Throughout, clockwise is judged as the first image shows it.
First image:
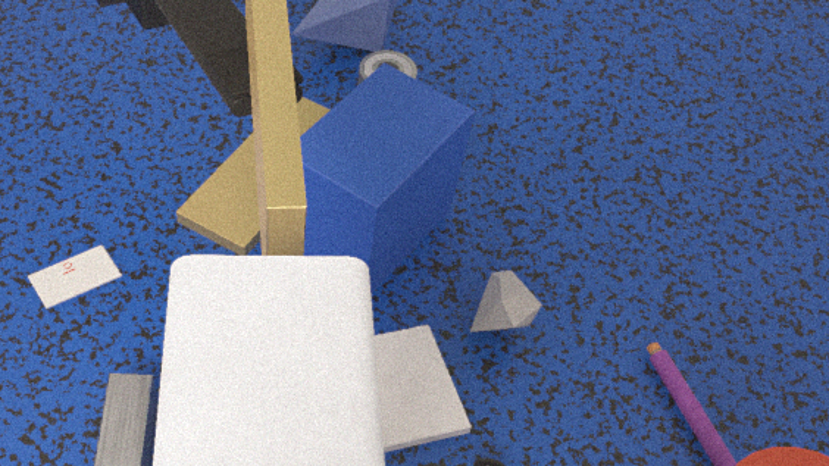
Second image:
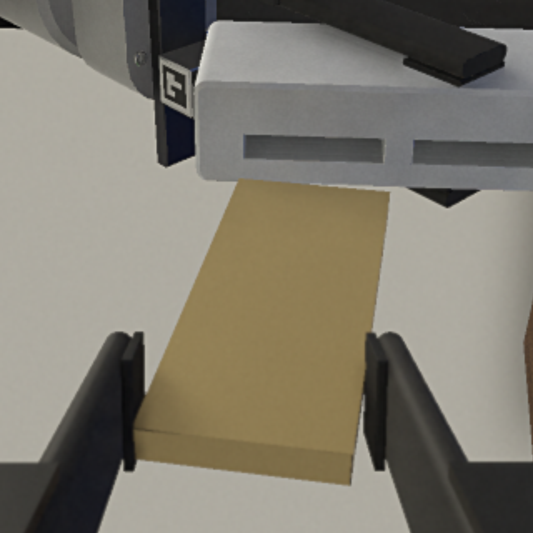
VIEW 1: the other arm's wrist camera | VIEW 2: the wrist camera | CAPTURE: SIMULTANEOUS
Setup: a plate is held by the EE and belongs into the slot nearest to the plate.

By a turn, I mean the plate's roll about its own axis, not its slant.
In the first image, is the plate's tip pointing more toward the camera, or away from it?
toward
